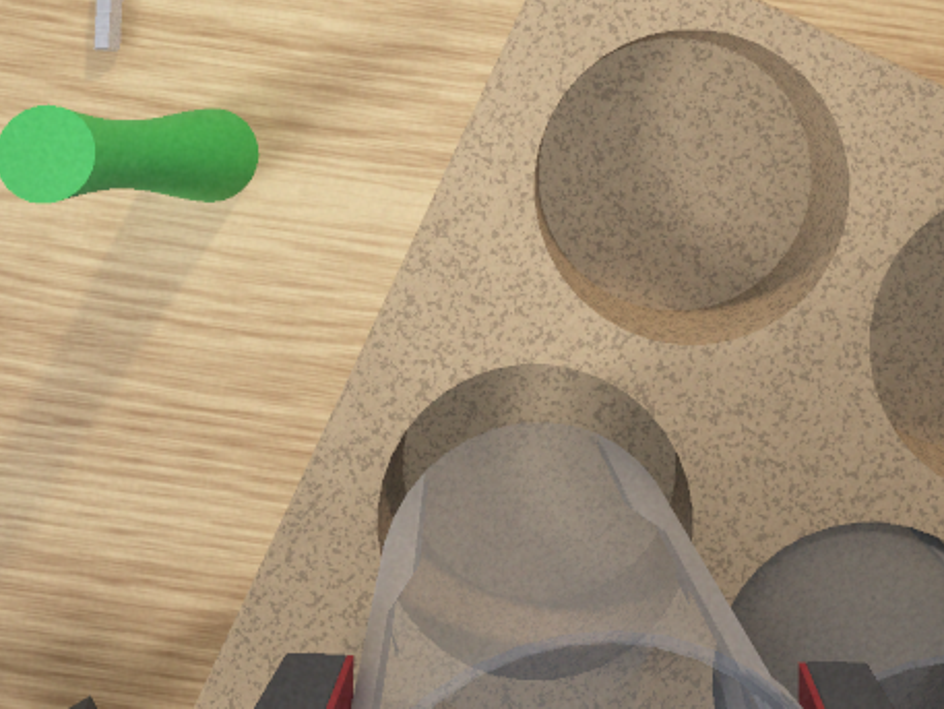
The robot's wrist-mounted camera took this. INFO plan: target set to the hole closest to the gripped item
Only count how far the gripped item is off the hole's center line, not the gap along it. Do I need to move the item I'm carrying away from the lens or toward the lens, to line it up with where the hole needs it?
I need to move it toward the lens.
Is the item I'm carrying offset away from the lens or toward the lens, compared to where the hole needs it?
It's offset away from the lens.
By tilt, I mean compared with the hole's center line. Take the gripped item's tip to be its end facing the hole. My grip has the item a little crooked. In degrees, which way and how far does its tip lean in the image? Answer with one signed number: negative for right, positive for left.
7°
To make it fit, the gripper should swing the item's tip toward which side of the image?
Right
